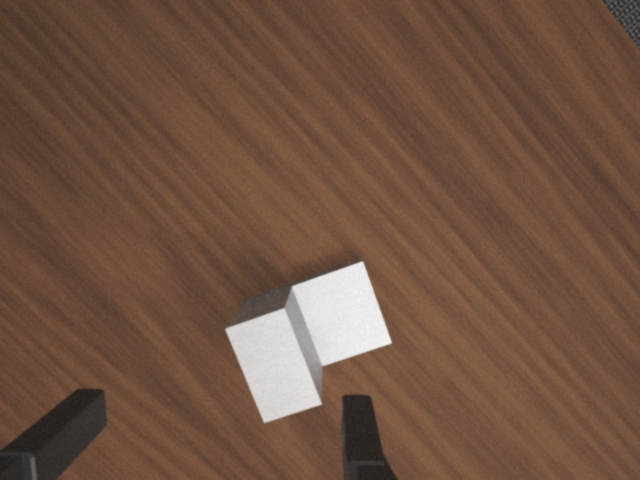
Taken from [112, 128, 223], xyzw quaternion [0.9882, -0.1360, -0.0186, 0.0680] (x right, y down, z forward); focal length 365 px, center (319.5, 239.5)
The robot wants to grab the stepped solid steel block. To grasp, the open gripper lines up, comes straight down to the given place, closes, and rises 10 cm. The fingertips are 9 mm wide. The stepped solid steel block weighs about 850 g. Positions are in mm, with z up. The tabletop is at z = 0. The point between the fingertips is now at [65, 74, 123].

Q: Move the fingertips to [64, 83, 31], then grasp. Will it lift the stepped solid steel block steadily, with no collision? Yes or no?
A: No
